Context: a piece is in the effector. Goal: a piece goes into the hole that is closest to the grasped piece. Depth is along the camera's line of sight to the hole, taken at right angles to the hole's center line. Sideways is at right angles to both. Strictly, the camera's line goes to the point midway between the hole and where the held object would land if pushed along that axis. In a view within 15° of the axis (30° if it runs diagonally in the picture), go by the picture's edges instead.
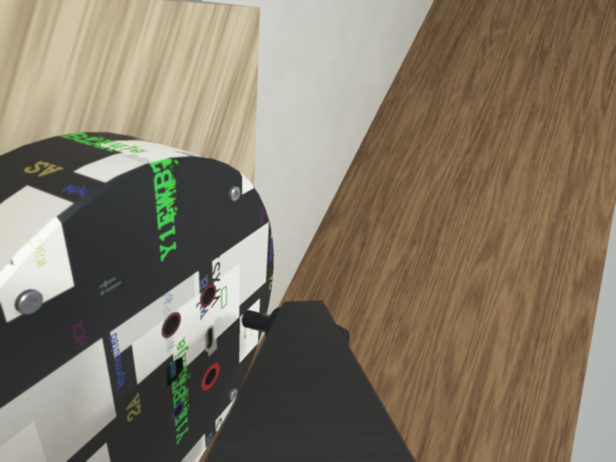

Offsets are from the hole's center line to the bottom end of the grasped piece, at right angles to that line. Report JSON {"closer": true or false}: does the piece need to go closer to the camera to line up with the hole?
{"closer": false}

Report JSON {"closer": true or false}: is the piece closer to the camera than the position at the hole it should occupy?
{"closer": true}

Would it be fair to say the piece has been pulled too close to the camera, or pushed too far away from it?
pulled

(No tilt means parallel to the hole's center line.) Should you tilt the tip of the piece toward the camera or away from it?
toward

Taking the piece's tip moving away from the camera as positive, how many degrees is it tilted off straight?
7°

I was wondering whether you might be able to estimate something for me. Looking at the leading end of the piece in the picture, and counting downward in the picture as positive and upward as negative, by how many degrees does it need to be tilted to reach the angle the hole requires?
-8°

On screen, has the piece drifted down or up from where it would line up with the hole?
Down

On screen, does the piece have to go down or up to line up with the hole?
Up

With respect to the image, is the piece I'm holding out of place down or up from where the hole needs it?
down
